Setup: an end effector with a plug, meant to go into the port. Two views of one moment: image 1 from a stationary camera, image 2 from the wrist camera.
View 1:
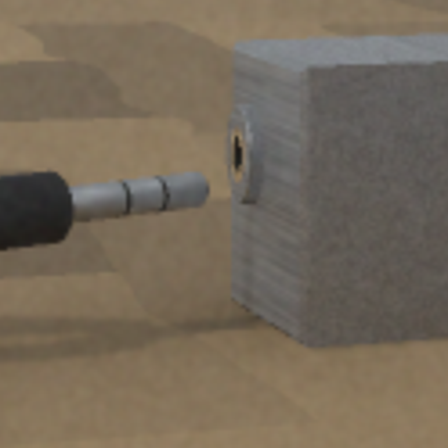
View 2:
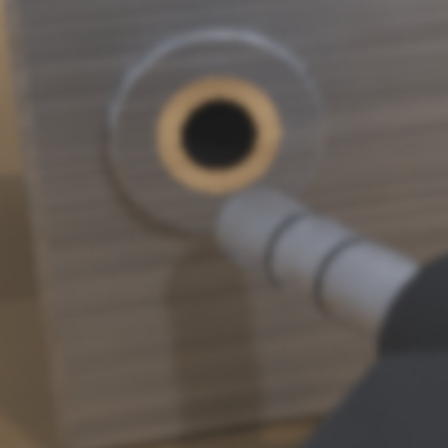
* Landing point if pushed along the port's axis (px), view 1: [239, 187]
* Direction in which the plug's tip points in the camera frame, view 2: [-0.64, -0.18, 0.75]
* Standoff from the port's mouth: 0.7 cm
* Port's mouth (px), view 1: [237, 154]
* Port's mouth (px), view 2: [219, 135]
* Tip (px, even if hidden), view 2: [247, 221]

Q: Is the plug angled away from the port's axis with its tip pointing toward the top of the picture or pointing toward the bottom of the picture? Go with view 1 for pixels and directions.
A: Up

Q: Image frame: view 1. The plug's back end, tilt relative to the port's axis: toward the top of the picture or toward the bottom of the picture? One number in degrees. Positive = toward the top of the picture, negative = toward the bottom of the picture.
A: -3
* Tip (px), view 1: [201, 189]

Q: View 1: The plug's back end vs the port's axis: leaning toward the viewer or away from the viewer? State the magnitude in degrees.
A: 22° toward

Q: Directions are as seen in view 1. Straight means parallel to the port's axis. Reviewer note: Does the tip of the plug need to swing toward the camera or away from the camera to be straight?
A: The tip needs to swing 22° toward the camera.
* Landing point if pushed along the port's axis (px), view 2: [240, 196]

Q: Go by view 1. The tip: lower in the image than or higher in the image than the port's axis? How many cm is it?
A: 0.6 cm lower
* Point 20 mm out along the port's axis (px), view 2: [239, 213]
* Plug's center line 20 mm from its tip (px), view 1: [103, 200]
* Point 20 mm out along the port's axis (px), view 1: [122, 160]
